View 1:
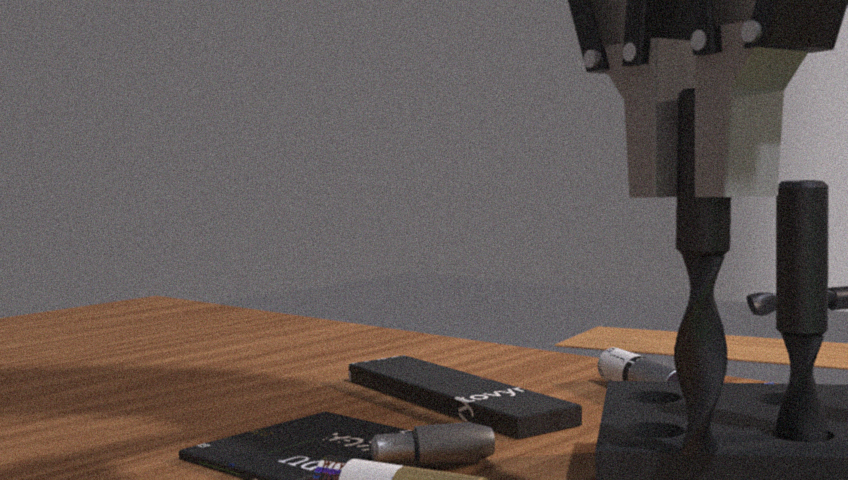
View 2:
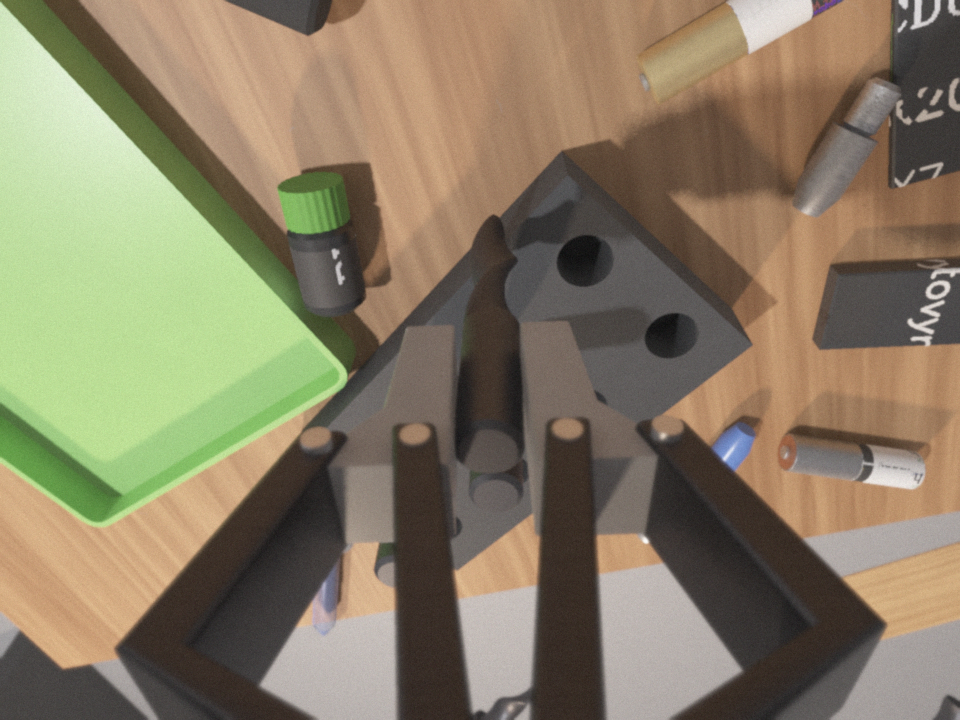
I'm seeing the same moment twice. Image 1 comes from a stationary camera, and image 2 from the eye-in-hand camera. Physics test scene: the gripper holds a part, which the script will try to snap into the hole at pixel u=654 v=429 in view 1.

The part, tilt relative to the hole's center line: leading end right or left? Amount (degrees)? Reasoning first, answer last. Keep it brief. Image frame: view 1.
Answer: Leading end at (698, 451)
50 mm back along its center line: (702, 248)
If it were straight, that would be at (697, 248)
The difference has a component of 5.4 px right
At about 4.26 px/mm, that's 5.4 / 4.26 = 1.3 mm
Its back end leans asin(1.3 / 50) = 1° that way, so its leading end points left
=> left, 1°
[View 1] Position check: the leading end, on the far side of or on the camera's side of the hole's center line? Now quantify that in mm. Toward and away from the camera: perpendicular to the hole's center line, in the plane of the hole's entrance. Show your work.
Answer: View 1: leading end at (698, 451), hole at (654, 429)
View 2: leading end at (494, 235), hole at (585, 261)
Let g be the gap along the axis, d the offset away from view 1's camera, and s the offset to the right in view 1
s ≈ 11.1 mm
In view 1 it looks -4.9 mm out along the axis: 0.97 g + 0.26 d = -4.9
In view 2 it looks -13.3 mm out along the axis: 0.44 g + 0.77 d + 0.47 s = -13.3
Solving: g = 1.6 mm, d = -25.0 mm
=> camera's side, 25.0 mm
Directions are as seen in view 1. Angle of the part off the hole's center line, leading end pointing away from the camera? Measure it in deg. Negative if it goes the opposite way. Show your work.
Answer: If it were straight, the part would be seen about 74° from end-on
It's seen about 75° from end-on
Its back end leans 75 - 74 = 1° away from the camera, so its leading end points towards the camera
=> -1
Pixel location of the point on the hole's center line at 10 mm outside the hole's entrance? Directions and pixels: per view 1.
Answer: (653, 393)
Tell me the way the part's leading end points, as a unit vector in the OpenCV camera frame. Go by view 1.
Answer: [0.00, 1.00, 0.08]
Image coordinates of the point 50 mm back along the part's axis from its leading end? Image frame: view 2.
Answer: (491, 332)
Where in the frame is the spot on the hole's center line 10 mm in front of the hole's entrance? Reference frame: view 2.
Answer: (588, 277)
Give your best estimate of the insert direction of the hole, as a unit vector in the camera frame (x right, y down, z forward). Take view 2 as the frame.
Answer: [0.03, -0.55, 0.83]
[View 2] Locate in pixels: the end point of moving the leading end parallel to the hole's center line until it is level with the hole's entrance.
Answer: (494, 233)
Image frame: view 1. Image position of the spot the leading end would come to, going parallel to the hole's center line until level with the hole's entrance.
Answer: (698, 458)
